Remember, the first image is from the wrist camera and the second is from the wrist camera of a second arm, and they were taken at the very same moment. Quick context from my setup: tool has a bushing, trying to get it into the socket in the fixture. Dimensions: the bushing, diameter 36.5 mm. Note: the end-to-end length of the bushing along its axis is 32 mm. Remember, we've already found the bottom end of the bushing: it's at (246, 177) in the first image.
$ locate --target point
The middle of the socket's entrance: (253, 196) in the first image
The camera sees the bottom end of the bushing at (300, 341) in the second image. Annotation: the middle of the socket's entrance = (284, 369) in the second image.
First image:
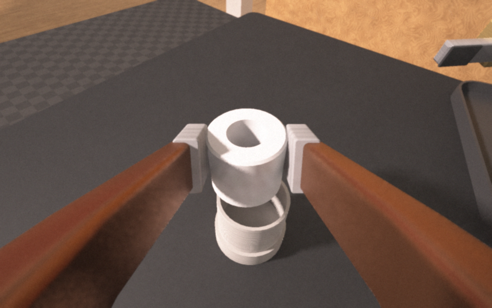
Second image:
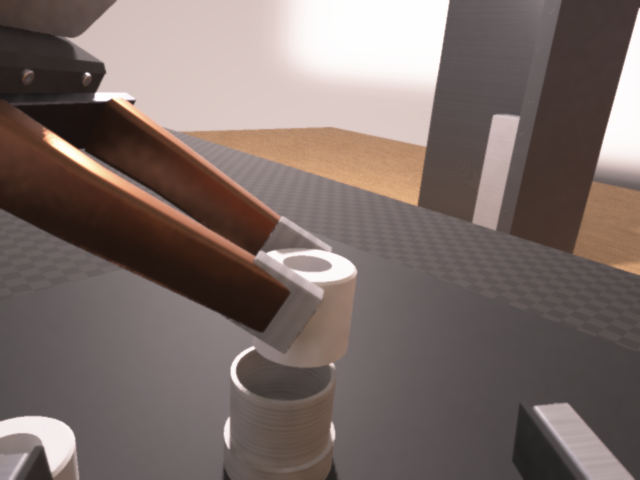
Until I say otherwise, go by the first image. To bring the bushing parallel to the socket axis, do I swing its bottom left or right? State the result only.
left

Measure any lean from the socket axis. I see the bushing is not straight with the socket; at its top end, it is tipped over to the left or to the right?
It is tipped to the left.

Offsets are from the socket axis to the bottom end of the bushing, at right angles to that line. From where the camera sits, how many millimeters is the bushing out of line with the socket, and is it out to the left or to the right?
4.8 mm, to the left

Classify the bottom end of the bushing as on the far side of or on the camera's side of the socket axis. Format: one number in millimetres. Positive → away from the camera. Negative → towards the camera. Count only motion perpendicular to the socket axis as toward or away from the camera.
+4.5

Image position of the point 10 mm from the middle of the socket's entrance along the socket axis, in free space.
(254, 185)

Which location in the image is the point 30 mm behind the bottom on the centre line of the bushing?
(246, 135)

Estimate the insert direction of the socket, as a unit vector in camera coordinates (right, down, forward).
[-0.05, 0.67, 0.74]

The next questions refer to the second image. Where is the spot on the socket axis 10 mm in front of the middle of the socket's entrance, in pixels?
(285, 347)

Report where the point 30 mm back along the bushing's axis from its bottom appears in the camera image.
(307, 268)

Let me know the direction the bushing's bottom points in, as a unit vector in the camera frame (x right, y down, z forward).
[-0.10, 0.95, 0.29]

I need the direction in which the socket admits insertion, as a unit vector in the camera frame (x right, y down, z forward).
[-0.08, 0.94, 0.34]

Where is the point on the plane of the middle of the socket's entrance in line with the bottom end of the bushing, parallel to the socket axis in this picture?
(298, 364)

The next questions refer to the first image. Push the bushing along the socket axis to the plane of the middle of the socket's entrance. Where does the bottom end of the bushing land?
(245, 188)

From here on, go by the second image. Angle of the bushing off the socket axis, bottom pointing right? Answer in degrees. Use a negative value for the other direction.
-1

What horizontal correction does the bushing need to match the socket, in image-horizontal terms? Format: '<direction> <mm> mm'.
left 5.3 mm

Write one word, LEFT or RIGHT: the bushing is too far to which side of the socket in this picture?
RIGHT

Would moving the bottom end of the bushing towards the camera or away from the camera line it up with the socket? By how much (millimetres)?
towards, 3.9 mm
